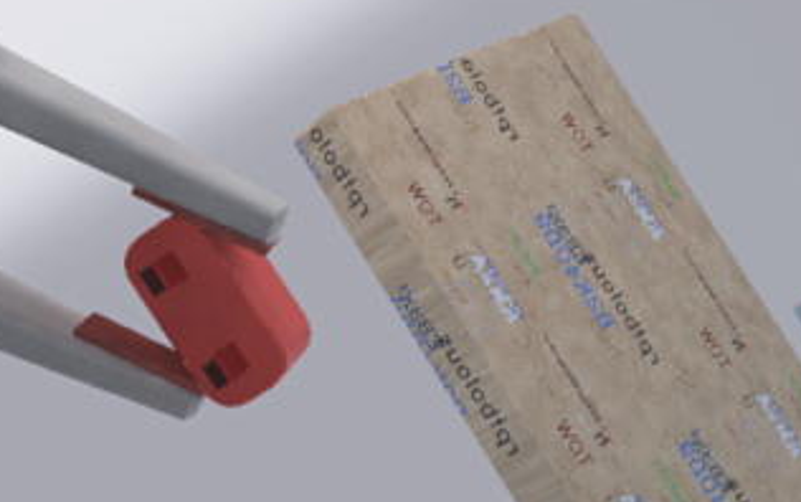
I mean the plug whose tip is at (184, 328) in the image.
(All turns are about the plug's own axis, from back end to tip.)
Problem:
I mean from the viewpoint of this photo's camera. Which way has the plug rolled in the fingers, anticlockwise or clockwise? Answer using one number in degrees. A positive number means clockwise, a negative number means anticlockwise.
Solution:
31

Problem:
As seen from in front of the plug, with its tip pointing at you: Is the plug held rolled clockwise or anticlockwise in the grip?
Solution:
clockwise

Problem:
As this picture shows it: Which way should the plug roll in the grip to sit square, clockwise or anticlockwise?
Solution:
anticlockwise
